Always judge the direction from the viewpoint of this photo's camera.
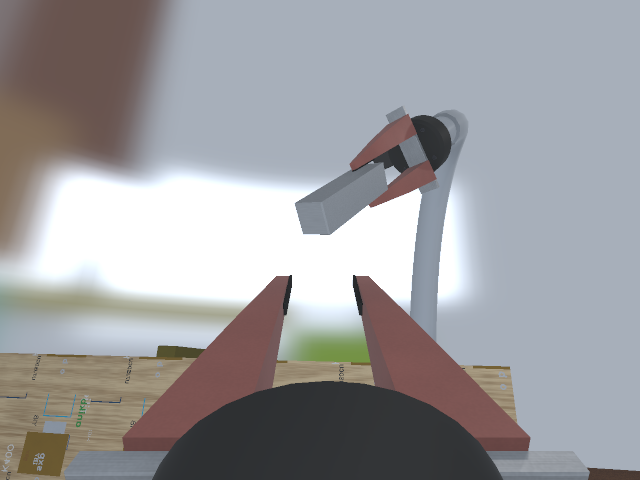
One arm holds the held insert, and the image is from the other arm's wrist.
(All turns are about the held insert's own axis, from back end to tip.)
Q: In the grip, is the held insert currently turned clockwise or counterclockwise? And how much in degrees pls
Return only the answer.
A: 16° clockwise
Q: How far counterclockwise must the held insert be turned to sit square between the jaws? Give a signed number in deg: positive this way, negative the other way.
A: 16
